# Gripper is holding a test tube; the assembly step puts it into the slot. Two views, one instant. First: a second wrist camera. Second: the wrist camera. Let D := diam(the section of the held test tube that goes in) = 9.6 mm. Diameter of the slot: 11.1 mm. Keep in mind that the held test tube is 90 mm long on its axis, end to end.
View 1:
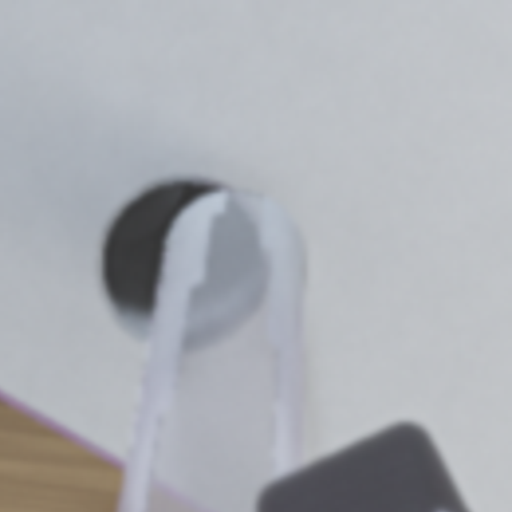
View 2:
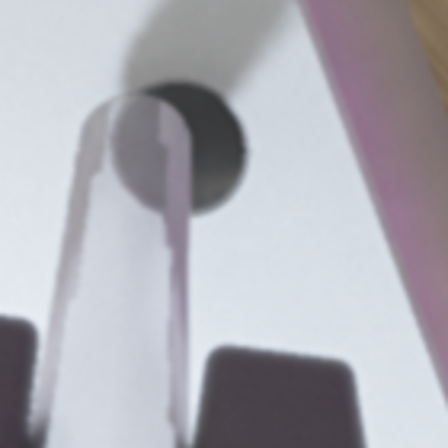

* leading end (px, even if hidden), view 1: [236, 256]
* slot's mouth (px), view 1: [183, 264]
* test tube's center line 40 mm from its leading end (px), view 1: [216, 462]
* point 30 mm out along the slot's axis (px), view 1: [253, 359]
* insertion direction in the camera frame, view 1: [-0.14, -0.32, 0.94]
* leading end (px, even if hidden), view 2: [134, 146]
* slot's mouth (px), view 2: [179, 149]
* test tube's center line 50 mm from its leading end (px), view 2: [114, 378]
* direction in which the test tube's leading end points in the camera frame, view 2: [0.04, -0.41, 0.91]
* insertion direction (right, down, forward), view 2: [0.24, -0.38, 0.89]
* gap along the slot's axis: 3.2 mm
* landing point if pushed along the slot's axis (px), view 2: [142, 136]
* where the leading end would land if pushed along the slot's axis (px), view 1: [229, 247]
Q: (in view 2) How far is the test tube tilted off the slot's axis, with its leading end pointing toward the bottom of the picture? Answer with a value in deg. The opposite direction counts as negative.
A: -1
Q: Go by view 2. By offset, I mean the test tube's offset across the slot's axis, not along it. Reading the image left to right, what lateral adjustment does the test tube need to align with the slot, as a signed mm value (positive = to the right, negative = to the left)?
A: +3.2 mm
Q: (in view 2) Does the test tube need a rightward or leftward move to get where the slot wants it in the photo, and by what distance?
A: Rightward, 3.2 mm
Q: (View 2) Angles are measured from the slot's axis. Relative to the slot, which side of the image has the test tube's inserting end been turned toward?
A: Left
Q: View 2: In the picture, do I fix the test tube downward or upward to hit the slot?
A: Fix it downward in the picture.
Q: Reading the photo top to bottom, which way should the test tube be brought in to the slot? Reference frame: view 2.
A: Toward the bottom
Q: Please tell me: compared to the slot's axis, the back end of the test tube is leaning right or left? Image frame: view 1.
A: left
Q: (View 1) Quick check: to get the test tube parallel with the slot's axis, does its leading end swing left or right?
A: left
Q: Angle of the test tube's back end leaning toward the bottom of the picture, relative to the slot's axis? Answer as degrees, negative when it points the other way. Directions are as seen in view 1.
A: 6
